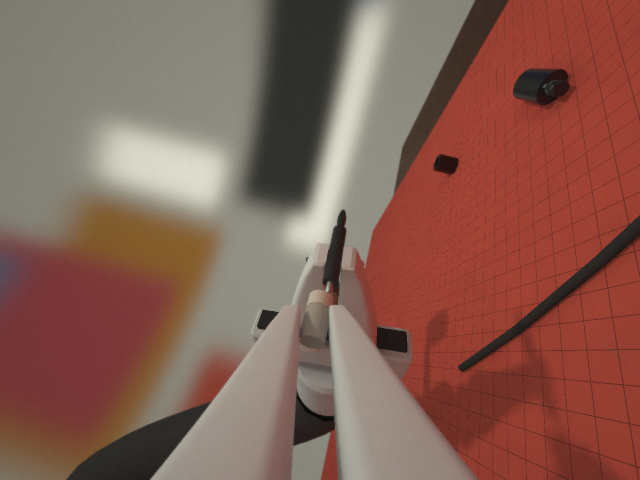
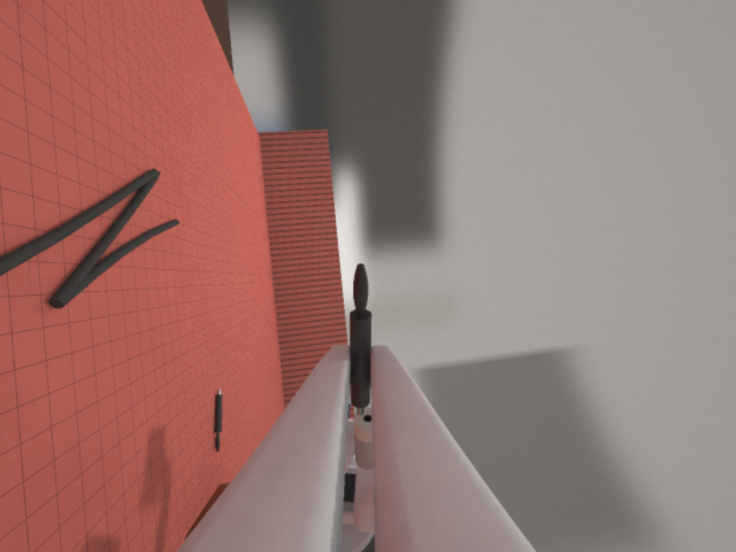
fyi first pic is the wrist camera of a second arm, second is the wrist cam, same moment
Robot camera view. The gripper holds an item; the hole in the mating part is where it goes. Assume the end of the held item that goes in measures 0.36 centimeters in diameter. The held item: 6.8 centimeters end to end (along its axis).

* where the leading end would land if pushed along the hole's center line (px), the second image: [360, 416]
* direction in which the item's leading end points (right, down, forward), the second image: [0.00, 0.93, 0.36]
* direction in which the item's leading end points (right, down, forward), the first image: [-0.18, 0.67, -0.72]
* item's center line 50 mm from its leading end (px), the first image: [340, 228]
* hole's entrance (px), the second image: [367, 418]
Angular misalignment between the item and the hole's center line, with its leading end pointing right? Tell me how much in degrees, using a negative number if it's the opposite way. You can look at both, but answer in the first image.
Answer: 1
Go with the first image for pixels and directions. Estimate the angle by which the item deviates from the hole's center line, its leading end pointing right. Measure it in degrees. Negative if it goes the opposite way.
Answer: 1
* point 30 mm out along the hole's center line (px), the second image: [367, 360]
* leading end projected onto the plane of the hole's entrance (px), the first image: [327, 296]
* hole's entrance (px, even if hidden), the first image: [321, 297]
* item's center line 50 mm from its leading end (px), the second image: [360, 309]
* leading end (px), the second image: [360, 412]
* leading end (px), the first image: [328, 293]
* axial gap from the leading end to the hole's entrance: 2.1 mm
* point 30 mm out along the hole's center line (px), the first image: [331, 254]
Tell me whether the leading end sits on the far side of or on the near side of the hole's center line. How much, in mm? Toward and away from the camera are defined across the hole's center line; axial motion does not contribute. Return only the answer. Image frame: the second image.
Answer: far side, 1.3 mm
